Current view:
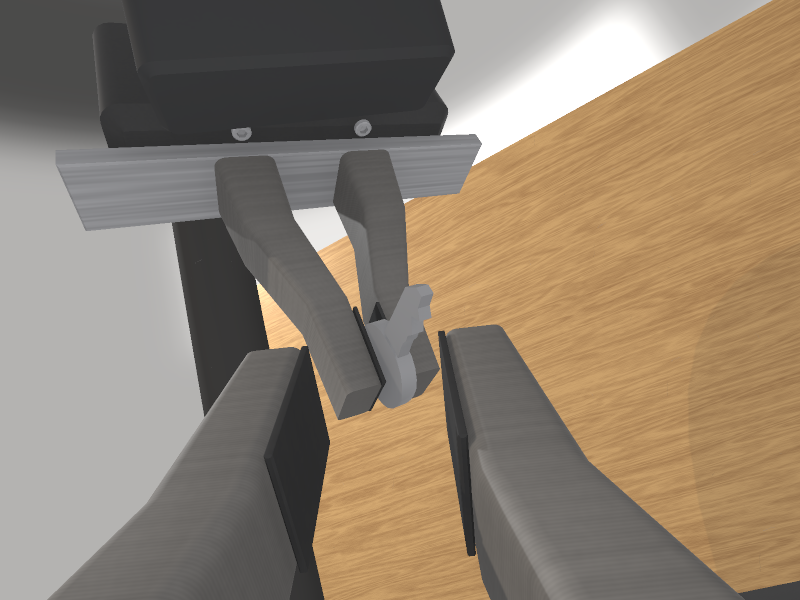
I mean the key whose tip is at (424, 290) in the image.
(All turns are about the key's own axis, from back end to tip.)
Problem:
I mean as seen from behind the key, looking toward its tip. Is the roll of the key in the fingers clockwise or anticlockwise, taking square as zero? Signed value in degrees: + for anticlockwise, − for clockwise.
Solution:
-5

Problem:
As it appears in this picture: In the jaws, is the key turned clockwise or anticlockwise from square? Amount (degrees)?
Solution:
5° anticlockwise
